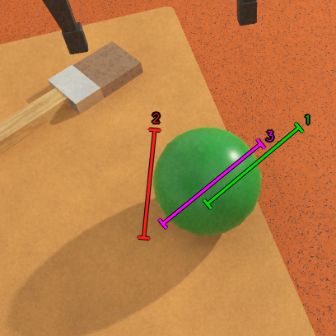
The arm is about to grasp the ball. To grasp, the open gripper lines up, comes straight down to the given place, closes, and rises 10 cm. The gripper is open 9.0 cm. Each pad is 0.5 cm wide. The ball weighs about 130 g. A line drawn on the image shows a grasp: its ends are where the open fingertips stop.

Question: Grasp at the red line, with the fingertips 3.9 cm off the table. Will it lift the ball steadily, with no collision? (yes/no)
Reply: no
